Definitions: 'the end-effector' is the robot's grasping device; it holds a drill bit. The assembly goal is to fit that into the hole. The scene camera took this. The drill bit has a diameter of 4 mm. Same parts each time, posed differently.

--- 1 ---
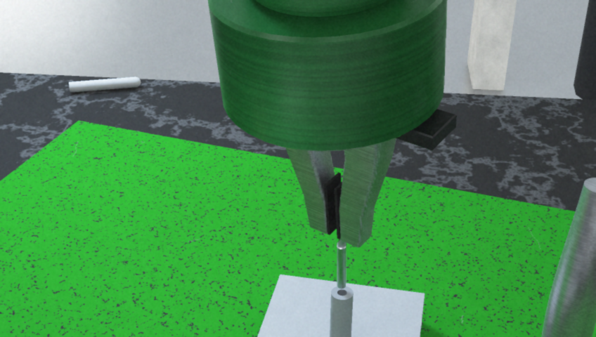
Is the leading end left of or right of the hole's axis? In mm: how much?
Left, 0.4 mm
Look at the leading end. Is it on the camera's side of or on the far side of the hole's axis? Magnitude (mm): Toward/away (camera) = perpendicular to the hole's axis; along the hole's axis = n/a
Far side, 1.5 mm
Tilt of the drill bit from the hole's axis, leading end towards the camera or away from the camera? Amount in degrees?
Away, 6.4°
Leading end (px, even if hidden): (341, 286)

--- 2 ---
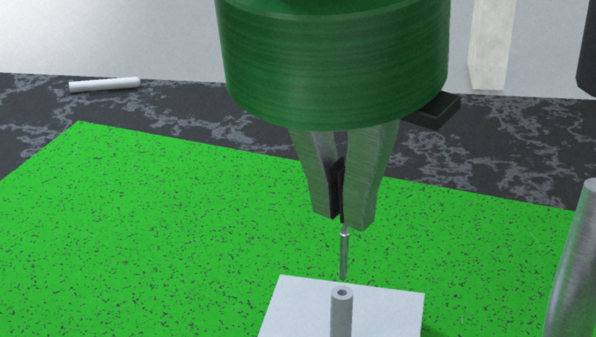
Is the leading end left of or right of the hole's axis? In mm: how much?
0.0 mm
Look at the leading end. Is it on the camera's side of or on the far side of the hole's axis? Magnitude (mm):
0.0 mm
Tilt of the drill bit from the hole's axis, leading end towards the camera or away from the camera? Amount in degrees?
0.0°
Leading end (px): (342, 278)

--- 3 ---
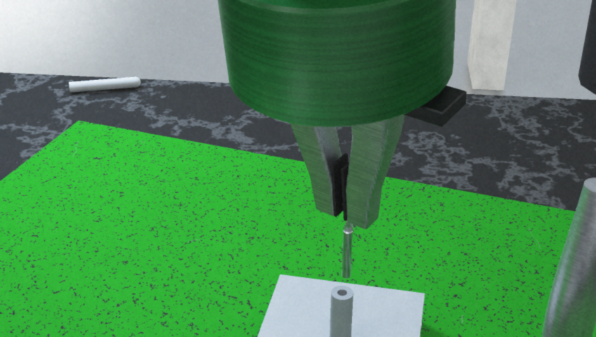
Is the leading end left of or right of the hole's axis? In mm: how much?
Right, 1.4 mm
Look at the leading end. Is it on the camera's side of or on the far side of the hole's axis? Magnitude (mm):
Camera's side, 2.2 mm
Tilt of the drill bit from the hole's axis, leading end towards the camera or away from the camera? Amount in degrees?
0.0°
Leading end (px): (346, 276)

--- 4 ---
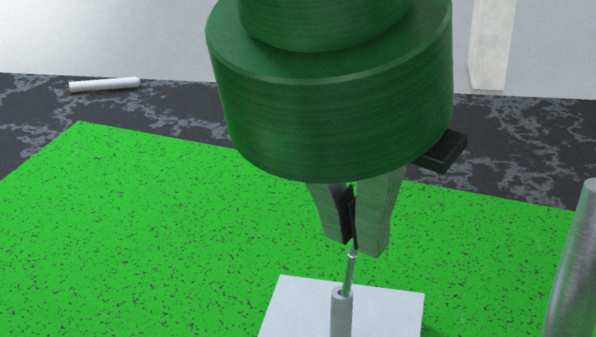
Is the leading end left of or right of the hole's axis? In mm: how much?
Right, 1.4 mm
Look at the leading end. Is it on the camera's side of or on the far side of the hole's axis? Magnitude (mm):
Camera's side, 2.1 mm
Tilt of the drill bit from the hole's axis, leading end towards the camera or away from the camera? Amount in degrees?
Away, 5.4°
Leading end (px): (345, 295)

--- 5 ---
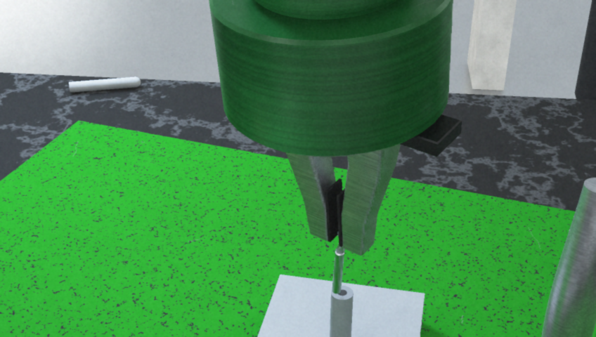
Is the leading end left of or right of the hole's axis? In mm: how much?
Left, 2.6 mm
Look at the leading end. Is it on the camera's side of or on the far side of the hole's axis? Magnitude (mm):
Camera's side, 3.1 mm
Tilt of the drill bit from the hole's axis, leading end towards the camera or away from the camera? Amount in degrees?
Away, 8.4°
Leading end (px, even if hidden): (336, 291)

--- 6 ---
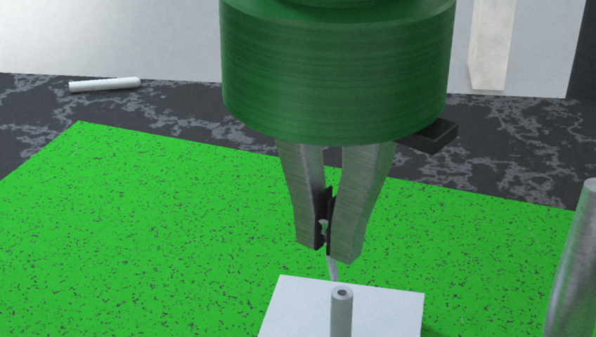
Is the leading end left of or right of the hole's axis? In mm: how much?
Left, 3.7 mm
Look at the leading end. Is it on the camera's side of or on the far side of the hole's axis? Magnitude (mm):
Far side, 3.9 mm
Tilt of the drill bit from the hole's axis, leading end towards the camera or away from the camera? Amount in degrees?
Away, 28.8°
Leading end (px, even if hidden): (334, 277)

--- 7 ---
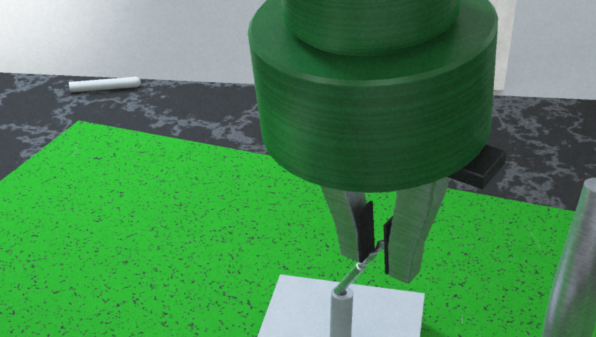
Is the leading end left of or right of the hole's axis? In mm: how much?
Left, 2.2 mm
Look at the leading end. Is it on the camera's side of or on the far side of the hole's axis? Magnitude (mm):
Camera's side, 0.8 mm
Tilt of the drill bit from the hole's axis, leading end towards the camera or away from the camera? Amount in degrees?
Away, 21.1°
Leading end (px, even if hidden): (337, 291)

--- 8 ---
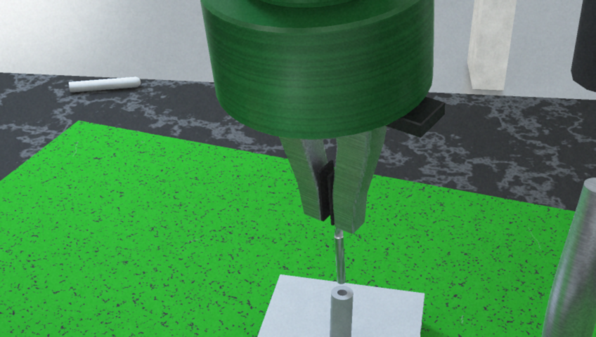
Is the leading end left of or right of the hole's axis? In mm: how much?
Left, 0.5 mm
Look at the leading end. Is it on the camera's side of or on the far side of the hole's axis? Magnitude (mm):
Far side, 2.8 mm
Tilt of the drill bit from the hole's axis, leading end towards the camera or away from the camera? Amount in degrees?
Towards, 3.2°
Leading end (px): (341, 282)
